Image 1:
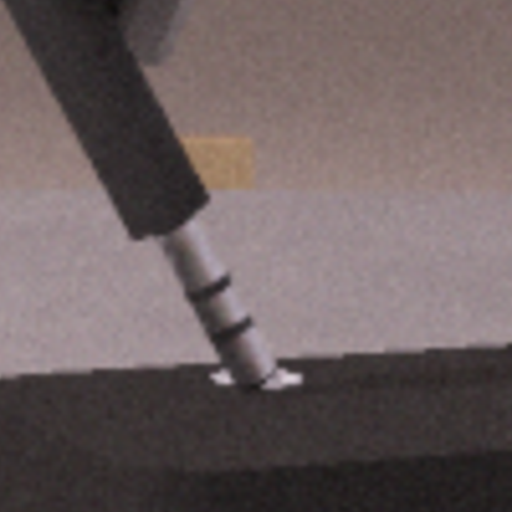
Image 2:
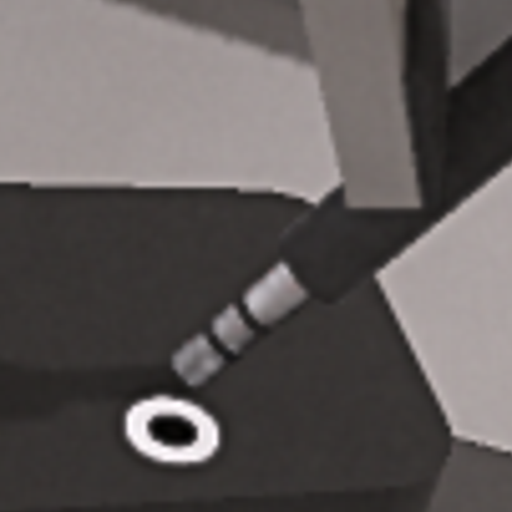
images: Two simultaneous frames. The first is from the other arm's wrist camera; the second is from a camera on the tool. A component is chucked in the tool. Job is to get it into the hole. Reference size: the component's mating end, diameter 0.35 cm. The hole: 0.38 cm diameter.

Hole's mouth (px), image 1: (257, 378)
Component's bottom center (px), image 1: (259, 383)
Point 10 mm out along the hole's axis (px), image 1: (260, 248)
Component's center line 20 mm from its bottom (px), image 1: (133, 148)
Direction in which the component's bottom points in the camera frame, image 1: [0.49, 0.86, 0.15]
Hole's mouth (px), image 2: (172, 430)
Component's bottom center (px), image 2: (186, 372)
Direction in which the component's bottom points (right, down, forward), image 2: [-0.74, 0.52, 0.43]
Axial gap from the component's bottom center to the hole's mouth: 0.7 mm
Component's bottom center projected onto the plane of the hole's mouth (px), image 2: (184, 380)
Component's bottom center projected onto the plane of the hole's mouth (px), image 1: (259, 392)
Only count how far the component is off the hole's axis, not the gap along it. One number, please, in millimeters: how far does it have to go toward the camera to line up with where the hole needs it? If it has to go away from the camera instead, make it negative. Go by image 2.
+5.9 mm
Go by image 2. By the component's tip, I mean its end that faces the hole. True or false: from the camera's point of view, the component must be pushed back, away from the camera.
False
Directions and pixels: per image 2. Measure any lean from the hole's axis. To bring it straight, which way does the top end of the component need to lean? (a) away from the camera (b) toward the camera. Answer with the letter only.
b
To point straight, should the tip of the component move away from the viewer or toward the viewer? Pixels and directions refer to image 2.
away
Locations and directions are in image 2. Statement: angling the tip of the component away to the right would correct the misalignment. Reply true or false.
true
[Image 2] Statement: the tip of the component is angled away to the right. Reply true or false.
false
